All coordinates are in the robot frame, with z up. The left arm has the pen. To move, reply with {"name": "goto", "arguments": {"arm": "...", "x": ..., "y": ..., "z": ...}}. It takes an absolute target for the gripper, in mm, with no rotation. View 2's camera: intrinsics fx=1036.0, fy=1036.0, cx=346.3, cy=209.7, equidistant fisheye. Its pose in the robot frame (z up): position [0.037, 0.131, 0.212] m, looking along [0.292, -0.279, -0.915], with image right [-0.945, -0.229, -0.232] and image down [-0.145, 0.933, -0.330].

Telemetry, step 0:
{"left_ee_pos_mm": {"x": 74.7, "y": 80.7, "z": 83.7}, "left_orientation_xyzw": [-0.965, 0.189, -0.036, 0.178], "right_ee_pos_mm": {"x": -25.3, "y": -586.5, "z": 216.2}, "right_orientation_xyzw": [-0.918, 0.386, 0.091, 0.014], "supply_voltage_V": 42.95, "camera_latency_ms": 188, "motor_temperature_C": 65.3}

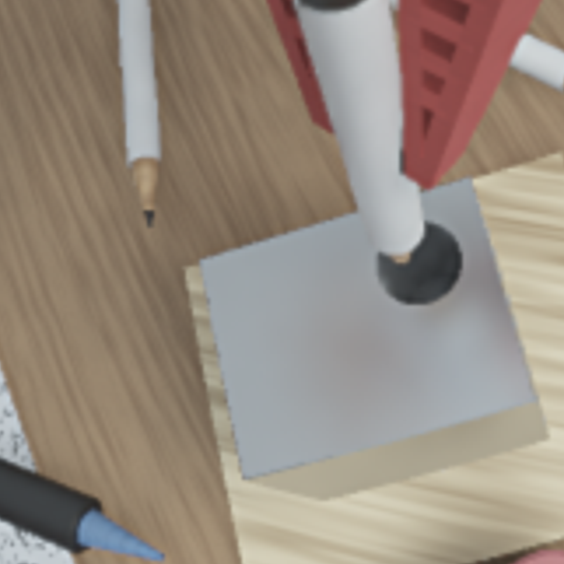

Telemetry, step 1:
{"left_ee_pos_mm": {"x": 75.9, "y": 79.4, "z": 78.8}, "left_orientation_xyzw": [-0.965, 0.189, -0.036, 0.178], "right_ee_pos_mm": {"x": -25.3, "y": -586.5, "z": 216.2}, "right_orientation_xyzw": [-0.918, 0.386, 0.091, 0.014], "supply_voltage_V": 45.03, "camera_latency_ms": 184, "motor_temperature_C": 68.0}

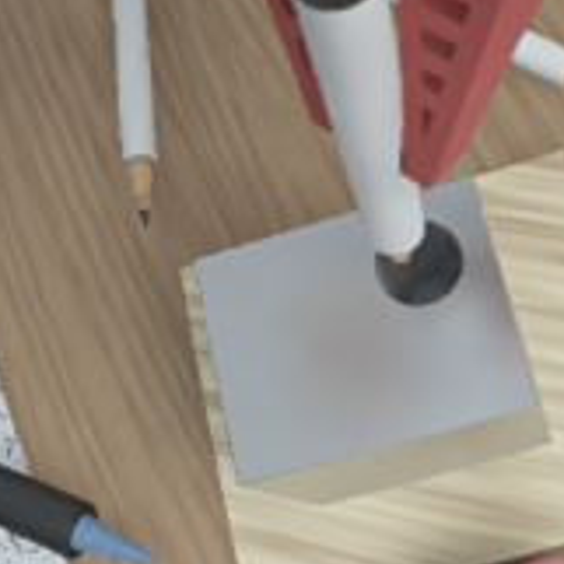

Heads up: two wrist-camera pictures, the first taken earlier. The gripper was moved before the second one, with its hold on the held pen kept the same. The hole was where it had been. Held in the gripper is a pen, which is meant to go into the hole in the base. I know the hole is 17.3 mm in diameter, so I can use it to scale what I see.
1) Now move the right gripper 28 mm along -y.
{"name": "goto", "arguments": {"arm": "right", "x": -25.3, "y": -614.5, "z": 216.2}}
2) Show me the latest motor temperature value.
68.0 C
